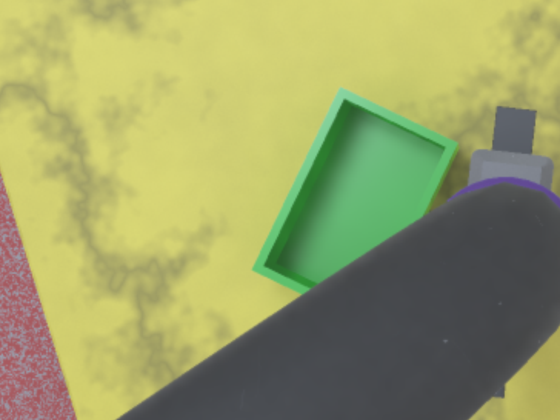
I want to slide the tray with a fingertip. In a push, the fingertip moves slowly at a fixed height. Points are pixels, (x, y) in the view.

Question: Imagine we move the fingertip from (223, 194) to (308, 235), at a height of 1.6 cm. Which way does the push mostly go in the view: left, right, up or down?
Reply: right

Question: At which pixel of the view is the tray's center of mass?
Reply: (359, 207)

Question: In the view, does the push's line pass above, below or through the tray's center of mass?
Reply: Below it

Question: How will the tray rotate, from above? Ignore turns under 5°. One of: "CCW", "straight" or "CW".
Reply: CCW
